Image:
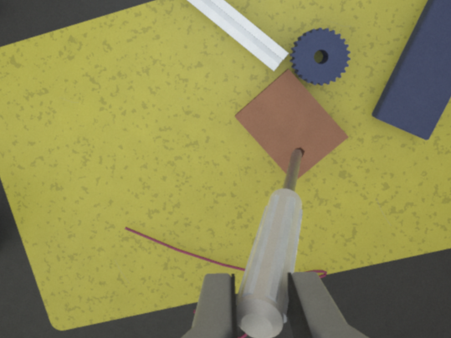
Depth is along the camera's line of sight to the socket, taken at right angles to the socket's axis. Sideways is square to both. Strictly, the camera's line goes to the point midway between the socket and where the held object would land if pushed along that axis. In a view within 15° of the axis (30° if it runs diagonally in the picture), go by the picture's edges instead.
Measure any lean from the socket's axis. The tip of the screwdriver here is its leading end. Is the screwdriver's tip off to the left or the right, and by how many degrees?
The right, 14°
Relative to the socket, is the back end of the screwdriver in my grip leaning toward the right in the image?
No
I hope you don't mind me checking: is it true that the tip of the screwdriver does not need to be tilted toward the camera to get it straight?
Yes
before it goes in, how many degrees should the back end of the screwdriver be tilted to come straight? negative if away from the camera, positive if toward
+5°
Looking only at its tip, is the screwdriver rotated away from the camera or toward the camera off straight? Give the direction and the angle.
Toward the camera, 5°
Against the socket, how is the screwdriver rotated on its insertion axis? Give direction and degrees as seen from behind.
Clockwise 18°
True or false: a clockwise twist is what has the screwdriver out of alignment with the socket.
True
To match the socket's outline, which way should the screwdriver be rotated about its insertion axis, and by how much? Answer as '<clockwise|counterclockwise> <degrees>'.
counterclockwise 18
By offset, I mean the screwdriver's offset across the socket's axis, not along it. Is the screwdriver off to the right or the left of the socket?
It's off to the left.
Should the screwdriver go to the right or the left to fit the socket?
It should go to the right.
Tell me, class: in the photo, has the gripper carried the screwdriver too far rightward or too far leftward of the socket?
It has carried it too far leftward.
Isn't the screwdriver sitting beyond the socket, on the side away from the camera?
No
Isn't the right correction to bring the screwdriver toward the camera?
No
